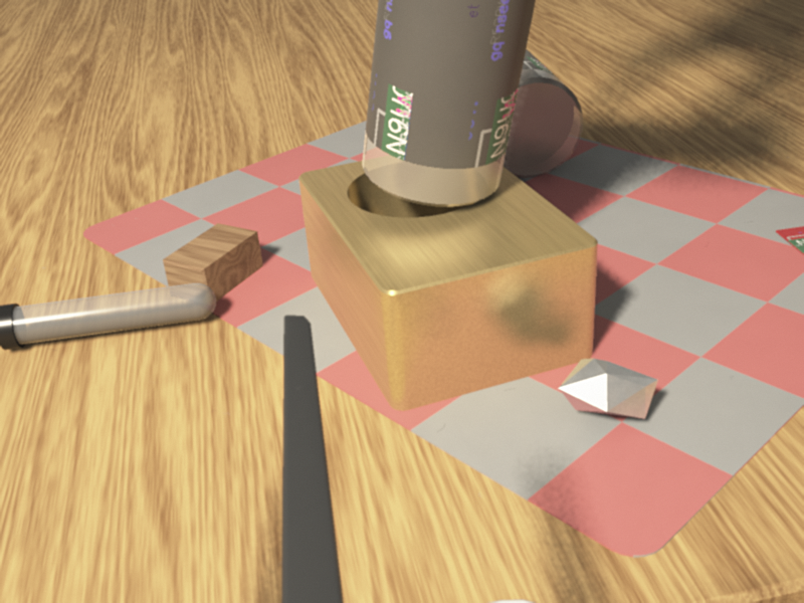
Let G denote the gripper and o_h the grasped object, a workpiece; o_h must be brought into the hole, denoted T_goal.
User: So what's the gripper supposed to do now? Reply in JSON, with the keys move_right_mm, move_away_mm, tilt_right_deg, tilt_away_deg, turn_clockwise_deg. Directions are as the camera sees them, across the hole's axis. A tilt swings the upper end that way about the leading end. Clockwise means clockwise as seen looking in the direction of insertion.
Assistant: {"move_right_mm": -5.0, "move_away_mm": 3.3, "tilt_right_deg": -10, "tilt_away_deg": 4, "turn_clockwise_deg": 0}
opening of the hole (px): [416, 187]
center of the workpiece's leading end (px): [430, 175]
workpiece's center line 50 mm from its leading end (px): [451, 32]
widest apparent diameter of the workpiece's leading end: 126 px
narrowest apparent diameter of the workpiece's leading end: 57 px
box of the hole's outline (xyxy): [347, 160, 486, 217]
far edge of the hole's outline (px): [415, 160]
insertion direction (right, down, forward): [0.06, 0.86, 0.50]
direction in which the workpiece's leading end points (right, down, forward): [-0.11, 0.82, 0.56]
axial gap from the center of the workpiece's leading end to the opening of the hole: 5.7 mm
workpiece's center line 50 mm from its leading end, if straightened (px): [422, 28]
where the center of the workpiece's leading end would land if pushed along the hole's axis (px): [431, 190]
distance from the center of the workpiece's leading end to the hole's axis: 6.0 mm
